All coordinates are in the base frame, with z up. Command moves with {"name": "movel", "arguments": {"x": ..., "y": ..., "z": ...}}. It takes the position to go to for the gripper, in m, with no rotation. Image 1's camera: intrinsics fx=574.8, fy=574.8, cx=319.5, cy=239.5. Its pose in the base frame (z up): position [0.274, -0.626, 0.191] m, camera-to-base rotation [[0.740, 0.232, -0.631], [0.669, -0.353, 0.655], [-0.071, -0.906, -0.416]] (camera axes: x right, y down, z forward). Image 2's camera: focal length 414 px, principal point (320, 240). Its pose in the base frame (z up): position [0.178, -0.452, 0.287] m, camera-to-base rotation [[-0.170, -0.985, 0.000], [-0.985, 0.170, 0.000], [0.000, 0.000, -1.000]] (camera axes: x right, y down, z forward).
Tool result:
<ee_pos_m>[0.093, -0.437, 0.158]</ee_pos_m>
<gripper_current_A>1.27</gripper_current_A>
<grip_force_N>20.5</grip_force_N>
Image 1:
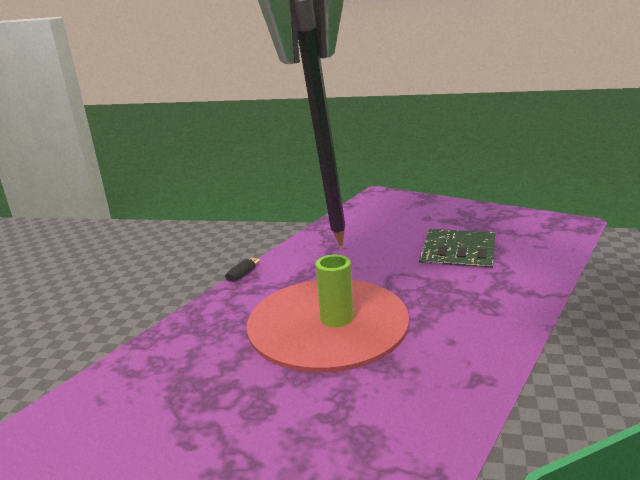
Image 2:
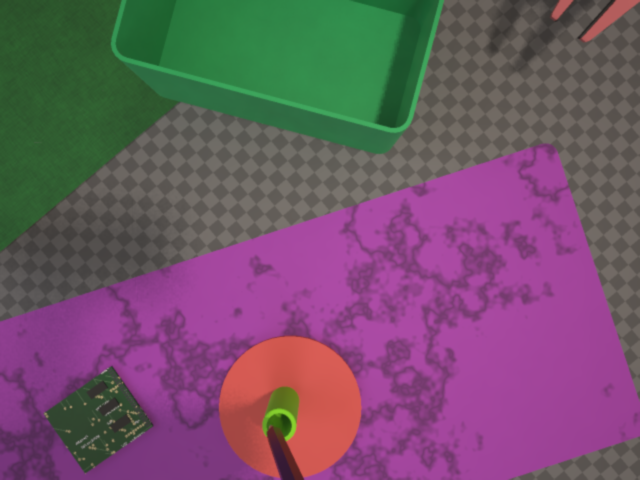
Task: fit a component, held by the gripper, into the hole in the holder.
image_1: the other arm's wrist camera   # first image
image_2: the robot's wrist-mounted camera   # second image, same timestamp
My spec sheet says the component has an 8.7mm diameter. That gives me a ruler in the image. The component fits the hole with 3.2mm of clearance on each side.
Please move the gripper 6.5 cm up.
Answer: {"name": "movel", "arguments": {"x": 0.093, "y": -0.437, "z": 0.223}}

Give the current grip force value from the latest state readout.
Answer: 20.5 N

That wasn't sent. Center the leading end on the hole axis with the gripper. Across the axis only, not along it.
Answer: {"name": "movel", "arguments": {"x": 0.089, "y": -0.441, "z": 0.158}}
